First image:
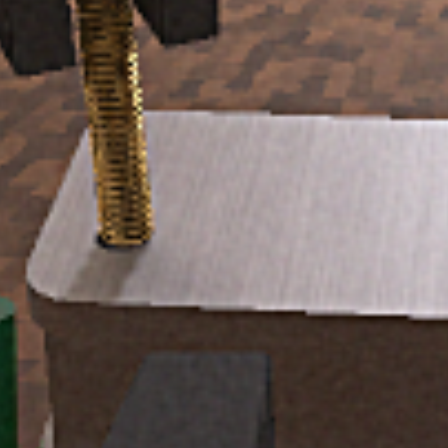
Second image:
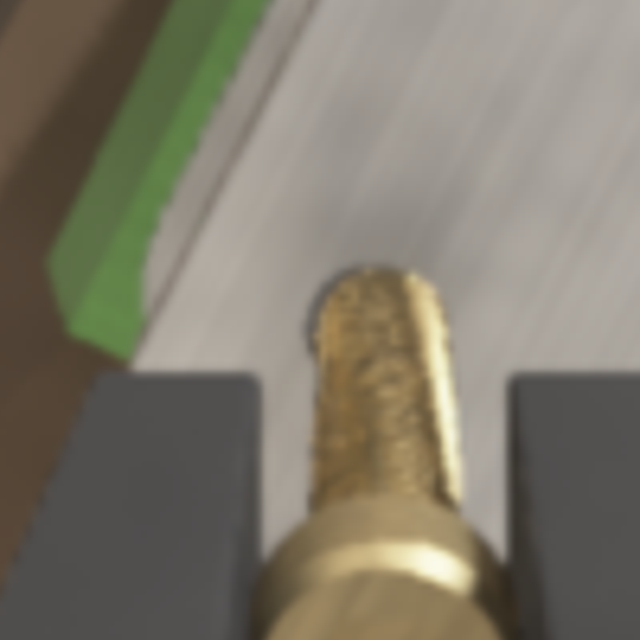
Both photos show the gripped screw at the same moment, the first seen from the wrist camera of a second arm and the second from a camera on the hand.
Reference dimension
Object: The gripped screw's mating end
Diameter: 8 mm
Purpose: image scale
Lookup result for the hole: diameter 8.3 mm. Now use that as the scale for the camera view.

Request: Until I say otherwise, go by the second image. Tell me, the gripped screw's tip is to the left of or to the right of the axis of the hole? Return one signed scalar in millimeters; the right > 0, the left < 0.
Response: +0.8
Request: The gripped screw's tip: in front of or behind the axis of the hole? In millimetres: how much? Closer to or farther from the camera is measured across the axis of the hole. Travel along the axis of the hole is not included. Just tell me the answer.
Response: in front, 0.2 mm
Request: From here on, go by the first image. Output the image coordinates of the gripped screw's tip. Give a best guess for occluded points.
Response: [127, 232]
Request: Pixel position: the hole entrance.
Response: [123, 236]
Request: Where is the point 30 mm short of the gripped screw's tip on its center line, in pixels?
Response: [108, 51]
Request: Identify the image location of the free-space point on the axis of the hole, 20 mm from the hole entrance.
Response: [115, 115]
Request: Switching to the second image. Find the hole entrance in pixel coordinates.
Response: [371, 328]
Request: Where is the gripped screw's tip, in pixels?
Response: [384, 325]
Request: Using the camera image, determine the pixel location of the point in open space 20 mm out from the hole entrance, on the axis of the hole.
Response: [384, 439]
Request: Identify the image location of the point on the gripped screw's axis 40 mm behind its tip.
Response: [384, 596]
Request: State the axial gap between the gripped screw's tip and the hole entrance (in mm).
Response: 0.3 mm
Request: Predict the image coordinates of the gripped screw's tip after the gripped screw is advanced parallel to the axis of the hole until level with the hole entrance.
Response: [383, 324]
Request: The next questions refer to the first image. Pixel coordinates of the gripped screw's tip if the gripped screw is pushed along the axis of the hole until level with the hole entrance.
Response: [127, 234]
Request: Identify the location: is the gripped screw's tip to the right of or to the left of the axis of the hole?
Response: right
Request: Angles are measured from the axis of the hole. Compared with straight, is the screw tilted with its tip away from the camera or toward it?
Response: It's tilted with its tip away from the camera.
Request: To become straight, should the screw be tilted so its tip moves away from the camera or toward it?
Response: It should be tilted so its tip moves toward the camera.
